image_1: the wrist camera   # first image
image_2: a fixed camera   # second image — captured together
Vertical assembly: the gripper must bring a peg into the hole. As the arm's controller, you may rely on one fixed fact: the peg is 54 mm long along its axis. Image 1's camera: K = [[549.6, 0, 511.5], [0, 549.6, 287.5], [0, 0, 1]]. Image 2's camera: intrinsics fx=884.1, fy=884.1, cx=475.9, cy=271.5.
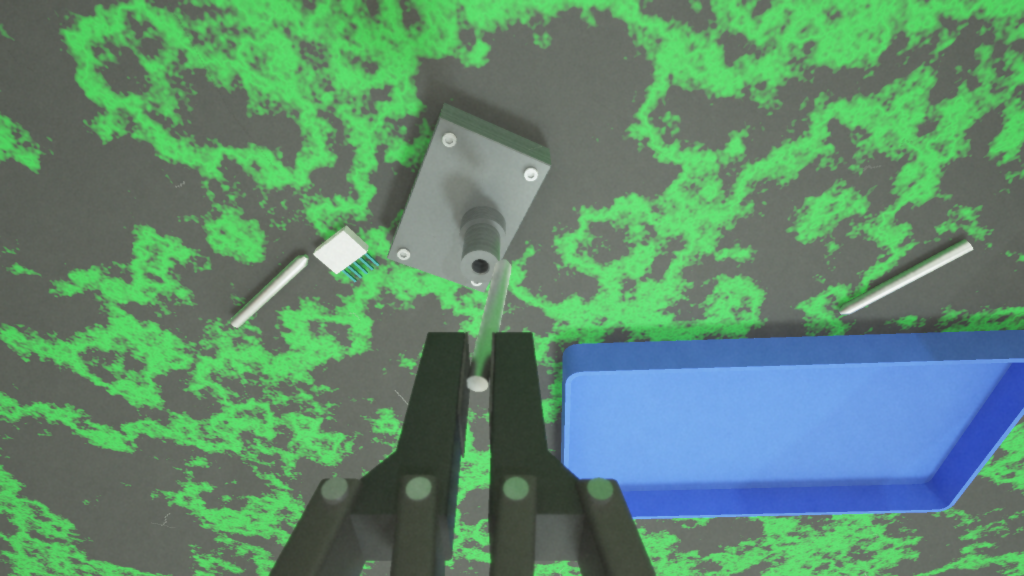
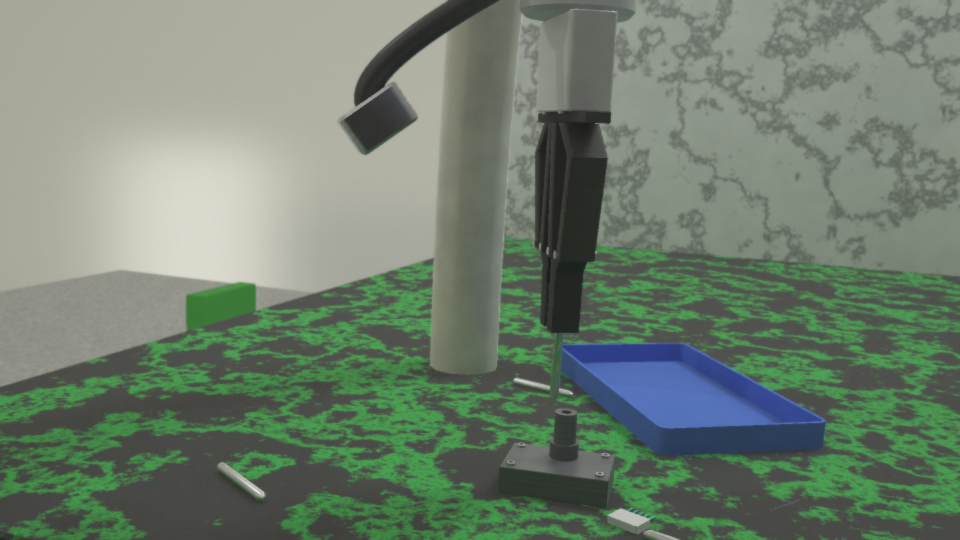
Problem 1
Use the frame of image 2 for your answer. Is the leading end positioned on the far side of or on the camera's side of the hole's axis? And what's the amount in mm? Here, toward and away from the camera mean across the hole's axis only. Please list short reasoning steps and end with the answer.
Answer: Image 2: leading end at (553, 399), hole at (566, 411)
Image 1: leading end at (504, 261), hole at (480, 267)
Let g be the gap along the axis, d the offset away from image 2's camera, and s the offset to the right in image 2
s ≈ -7.8 mm
In image 2 it looks 6.8 mm out along the axis: 0.95 g + 0.31 d = 6.8
In image 1 it looks 7.7 mm across the axis (right is positive): 0.98 d - 0.18 s = 7.7
Solving: g = 5.1 mm, d = 6.4 mm
Answer: far side, 6.4 mm
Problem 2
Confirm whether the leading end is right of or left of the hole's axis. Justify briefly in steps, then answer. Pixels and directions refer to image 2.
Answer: Leading end at (553, 399), hole at (566, 411)
Gap along the axis ≈ 5.2 mm
Pushed straight in, it lands at (553, 407)
Its miss has a component of 13.2 px left
Scale that way ≈ 1.7 px/mm
Offset = 13.2 / 1.7 = 7.8 mm
Answer: left
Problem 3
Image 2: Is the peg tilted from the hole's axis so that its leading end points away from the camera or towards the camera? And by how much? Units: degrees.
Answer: away, 6°
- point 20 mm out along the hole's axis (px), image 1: (477, 303)
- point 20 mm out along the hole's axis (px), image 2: (568, 378)
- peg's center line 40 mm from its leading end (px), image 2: (559, 335)
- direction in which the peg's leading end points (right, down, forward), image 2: [-0.05, 0.96, 0.27]
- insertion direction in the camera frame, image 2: [-0.04, 0.99, 0.16]
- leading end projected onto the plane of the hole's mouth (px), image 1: (504, 253)
